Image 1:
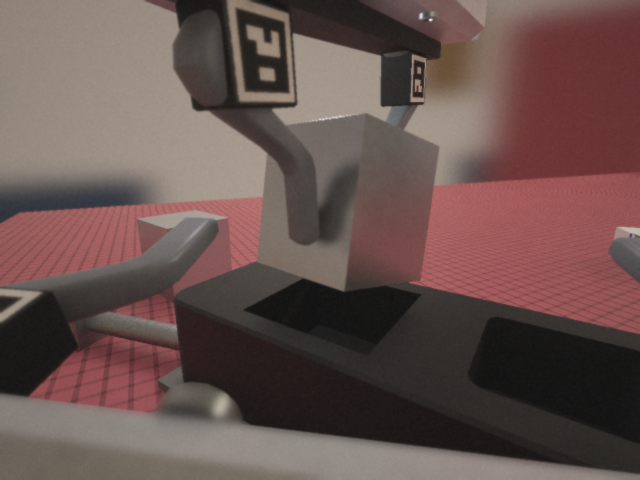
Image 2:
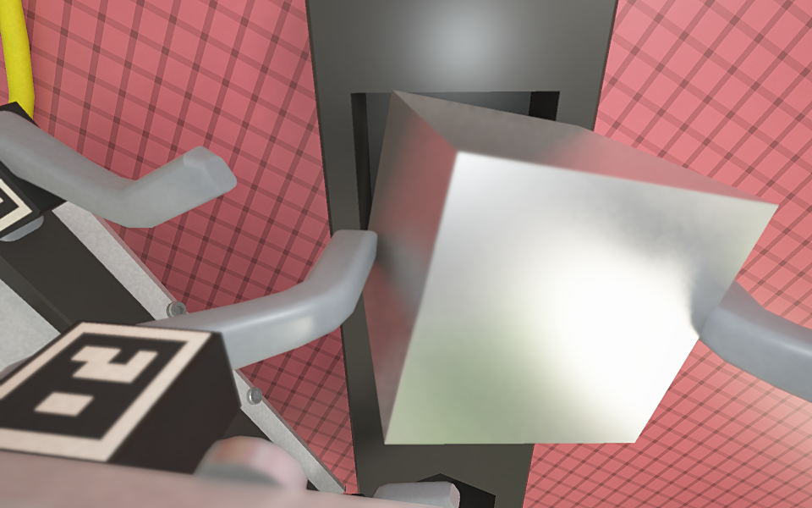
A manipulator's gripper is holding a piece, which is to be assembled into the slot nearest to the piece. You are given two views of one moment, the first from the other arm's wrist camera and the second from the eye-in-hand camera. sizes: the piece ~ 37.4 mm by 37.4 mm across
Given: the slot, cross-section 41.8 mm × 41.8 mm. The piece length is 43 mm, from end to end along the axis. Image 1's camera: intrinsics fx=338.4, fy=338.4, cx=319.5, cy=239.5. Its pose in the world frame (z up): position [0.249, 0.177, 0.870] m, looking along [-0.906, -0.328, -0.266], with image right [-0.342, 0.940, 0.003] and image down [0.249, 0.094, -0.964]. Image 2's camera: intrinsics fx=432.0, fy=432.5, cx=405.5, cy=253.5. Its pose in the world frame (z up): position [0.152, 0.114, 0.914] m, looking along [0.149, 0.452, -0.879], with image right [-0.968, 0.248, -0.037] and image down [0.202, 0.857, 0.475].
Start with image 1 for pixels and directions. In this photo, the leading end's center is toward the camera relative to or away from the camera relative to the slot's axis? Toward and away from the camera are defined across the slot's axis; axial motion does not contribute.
Away
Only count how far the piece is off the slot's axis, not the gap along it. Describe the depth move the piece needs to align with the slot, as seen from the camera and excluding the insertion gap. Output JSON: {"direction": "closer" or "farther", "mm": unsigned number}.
{"direction": "closer", "mm": 2.4}
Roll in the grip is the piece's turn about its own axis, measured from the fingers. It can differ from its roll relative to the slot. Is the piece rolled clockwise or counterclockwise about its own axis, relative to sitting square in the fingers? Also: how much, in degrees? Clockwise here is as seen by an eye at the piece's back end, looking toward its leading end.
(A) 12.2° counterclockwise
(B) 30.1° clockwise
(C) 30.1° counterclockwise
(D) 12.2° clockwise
D
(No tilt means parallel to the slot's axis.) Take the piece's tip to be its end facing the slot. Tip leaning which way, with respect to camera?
Toward the camera.
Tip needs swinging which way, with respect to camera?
Away from the camera.
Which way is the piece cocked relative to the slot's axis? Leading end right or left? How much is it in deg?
Left, 5.6°
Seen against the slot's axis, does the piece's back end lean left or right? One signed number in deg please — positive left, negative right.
-5.6
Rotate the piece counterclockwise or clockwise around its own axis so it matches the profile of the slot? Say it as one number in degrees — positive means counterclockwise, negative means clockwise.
12.3
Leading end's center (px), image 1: [338, 271]
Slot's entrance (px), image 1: [336, 301]
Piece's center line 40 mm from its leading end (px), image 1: [353, 144]
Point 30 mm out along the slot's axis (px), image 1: [338, 209]
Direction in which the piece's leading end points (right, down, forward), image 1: [-0.11, 0.99, 0.09]
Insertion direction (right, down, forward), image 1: [0.00, 0.96, 0.27]
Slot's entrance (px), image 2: [450, 191]
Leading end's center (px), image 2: [464, 203]
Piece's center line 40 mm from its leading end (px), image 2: [558, 320]
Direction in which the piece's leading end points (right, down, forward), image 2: [-0.17, -0.46, 0.87]
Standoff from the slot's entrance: 9.4 mm
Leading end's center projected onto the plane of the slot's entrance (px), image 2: [461, 187]
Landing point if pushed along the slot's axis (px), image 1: [338, 298]
